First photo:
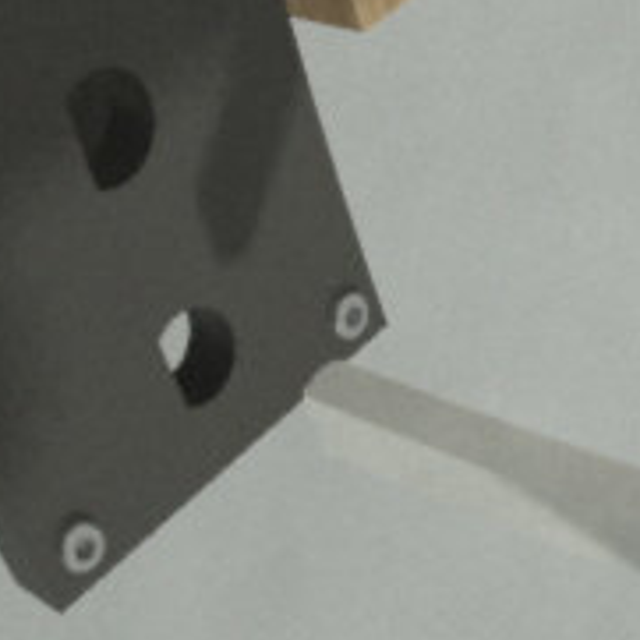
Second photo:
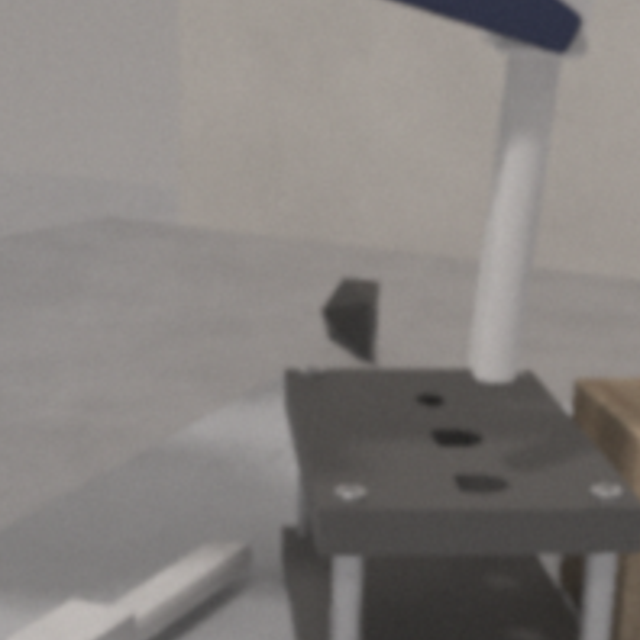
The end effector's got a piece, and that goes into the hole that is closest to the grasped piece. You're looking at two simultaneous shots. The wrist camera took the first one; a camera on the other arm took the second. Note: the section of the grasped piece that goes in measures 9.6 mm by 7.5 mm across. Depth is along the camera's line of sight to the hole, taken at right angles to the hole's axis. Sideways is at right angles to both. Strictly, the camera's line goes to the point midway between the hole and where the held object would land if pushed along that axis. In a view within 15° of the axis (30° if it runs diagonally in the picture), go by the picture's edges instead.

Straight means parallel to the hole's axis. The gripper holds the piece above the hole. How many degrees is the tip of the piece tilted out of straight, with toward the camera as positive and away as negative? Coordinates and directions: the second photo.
-4°
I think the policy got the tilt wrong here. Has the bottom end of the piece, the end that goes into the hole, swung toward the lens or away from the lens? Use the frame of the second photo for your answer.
away
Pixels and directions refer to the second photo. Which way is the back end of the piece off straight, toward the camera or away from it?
Toward the camera, by 4°.
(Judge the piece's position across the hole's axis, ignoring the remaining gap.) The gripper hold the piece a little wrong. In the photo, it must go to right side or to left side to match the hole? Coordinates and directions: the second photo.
Left side
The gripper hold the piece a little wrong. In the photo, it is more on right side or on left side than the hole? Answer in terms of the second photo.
Right side
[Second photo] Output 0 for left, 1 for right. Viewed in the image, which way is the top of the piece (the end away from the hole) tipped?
1
